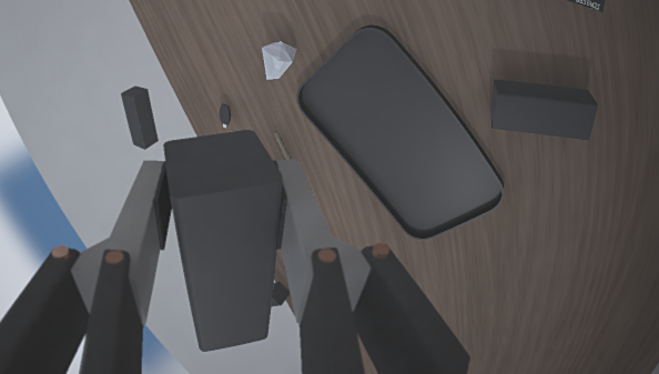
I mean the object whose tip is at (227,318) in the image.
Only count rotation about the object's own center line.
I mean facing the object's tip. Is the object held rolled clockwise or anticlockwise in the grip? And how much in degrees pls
clockwise, 12 degrees

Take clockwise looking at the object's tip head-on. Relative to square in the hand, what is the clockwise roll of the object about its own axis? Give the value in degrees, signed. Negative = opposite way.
12

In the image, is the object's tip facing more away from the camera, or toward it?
away
